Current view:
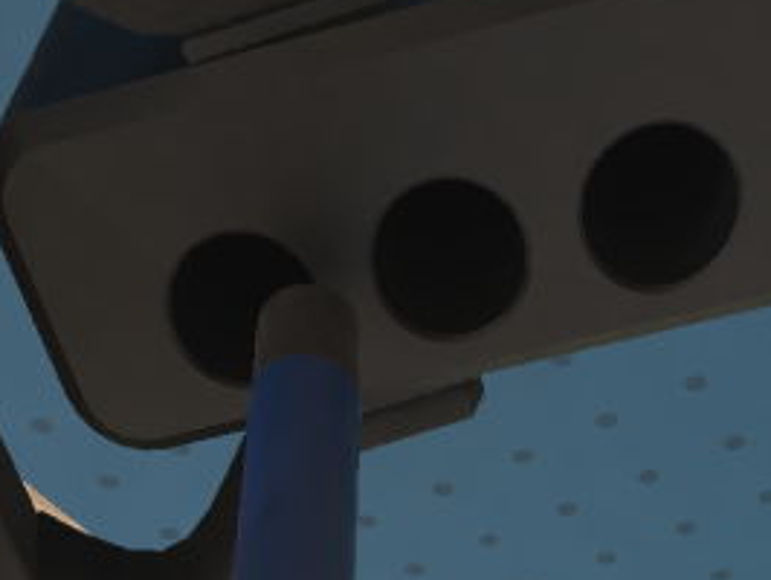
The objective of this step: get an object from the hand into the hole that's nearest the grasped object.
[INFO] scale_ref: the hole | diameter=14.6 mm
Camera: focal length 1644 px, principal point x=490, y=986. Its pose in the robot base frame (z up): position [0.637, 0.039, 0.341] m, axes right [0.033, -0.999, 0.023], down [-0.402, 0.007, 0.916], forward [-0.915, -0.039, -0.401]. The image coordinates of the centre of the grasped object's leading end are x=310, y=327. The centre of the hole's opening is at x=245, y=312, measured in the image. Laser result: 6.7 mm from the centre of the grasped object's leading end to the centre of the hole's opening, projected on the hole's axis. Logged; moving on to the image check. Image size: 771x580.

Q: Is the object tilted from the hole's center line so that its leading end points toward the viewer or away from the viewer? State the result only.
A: toward

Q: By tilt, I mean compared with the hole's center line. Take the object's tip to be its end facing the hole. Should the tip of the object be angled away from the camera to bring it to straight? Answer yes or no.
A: yes

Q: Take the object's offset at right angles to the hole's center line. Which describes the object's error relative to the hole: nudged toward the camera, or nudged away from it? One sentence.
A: It's nudged toward the camera.

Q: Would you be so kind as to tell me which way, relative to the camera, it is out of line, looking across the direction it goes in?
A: Toward the camera

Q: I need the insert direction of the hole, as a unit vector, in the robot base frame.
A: [-0.35, 0.00, -0.94]

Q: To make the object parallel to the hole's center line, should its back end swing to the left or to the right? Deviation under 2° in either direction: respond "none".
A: none

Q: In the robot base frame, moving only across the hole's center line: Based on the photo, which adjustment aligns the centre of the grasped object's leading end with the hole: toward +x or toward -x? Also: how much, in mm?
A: -x, 1.5 mm

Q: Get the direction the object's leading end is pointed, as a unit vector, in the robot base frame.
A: [-0.23, 0.00, -0.97]

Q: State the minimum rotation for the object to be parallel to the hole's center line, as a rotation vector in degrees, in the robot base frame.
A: [0, 7, 0]

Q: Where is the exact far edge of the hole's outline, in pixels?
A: x=237, y=383

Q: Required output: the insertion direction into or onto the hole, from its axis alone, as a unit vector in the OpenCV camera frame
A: [-0.03, -0.72, 0.69]

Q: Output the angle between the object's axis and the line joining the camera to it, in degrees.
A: 31°

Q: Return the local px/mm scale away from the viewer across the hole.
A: 10.1

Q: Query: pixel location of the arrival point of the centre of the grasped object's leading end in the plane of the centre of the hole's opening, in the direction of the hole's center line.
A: x=313, y=296

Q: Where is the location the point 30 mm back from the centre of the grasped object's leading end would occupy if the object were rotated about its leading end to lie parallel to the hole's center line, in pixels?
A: x=294, y=492

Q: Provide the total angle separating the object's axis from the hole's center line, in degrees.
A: 7°
